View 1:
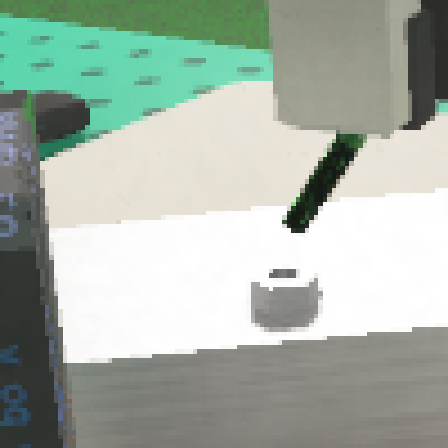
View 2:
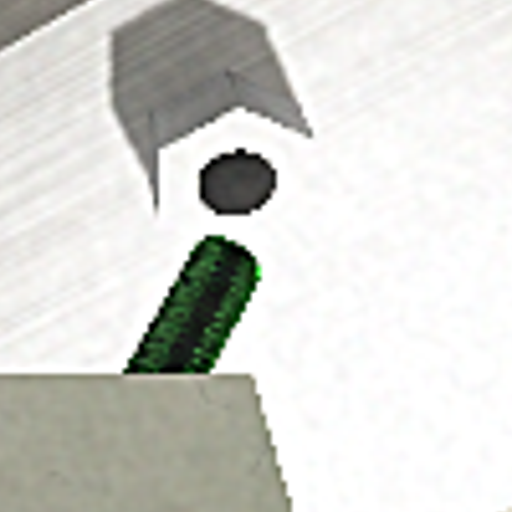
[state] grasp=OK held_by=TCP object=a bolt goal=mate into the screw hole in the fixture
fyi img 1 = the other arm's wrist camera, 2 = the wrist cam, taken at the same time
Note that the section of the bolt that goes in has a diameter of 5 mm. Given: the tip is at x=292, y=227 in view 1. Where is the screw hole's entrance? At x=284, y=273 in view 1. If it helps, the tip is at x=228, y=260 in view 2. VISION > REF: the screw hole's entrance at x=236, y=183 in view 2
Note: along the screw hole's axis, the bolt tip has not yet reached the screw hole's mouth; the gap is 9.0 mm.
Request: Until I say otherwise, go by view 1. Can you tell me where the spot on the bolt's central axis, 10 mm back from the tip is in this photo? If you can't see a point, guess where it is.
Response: x=322, y=182
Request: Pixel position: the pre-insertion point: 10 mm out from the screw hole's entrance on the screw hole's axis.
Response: x=280, y=220
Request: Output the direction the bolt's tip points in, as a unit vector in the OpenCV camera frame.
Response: [-0.47, 0.74, 0.47]
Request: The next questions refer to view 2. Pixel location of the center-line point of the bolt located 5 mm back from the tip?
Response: x=199, y=313
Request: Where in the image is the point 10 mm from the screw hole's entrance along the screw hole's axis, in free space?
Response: x=265, y=269
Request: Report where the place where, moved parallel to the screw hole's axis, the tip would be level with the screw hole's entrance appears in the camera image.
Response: x=205, y=184
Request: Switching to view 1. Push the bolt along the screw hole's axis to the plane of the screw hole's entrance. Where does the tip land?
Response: x=295, y=275
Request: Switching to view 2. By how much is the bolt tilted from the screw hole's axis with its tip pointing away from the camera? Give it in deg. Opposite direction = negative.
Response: -2.7
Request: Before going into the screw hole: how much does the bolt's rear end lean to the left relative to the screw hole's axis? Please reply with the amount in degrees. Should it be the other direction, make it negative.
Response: 34.2
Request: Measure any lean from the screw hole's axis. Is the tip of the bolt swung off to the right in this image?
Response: Yes.
